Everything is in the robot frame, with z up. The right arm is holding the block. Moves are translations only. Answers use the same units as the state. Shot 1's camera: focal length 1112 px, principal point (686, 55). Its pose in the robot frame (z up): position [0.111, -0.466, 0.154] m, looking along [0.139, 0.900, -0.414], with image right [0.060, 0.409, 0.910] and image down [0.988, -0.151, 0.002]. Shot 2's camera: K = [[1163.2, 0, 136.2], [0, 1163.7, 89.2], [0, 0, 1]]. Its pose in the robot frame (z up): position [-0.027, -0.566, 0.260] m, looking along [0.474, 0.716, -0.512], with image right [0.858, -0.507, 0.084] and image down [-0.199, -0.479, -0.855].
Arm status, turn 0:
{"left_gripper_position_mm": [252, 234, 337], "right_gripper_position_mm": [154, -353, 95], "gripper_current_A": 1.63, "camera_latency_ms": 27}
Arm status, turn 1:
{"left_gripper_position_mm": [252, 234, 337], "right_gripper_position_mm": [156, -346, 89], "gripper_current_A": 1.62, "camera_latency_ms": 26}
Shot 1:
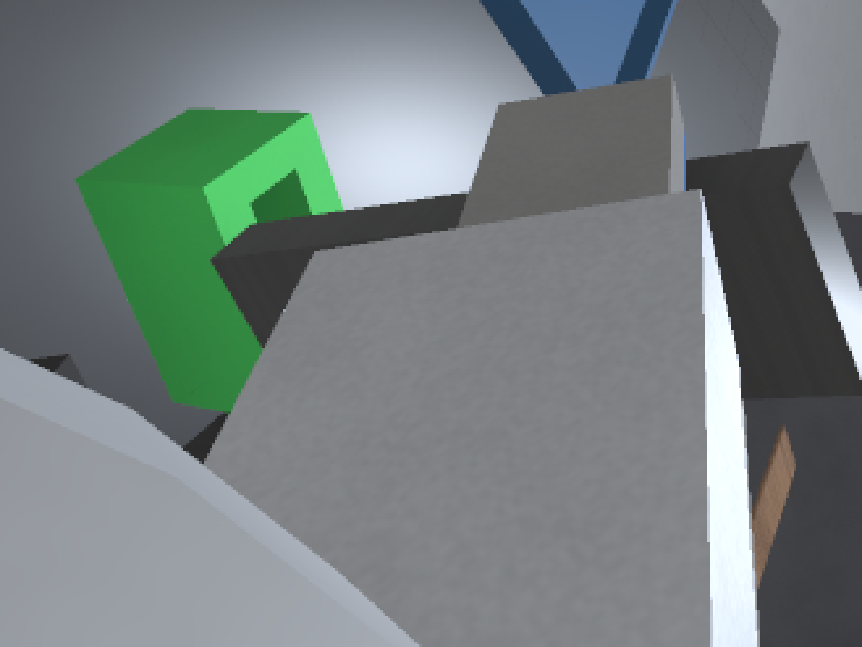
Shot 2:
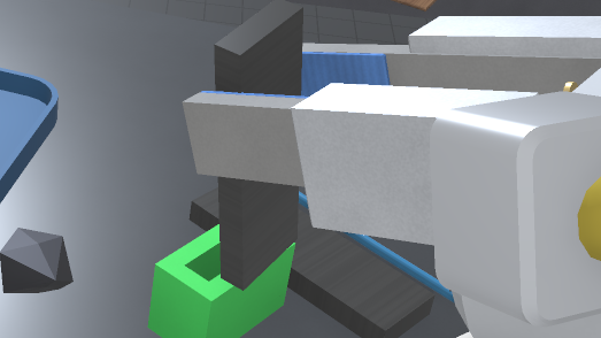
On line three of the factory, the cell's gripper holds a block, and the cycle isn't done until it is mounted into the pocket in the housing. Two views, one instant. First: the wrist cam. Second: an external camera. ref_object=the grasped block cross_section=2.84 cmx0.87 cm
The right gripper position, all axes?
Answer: [156, -346, 89]
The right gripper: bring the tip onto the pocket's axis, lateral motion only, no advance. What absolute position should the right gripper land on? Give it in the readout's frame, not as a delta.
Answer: [152, -334, 89]
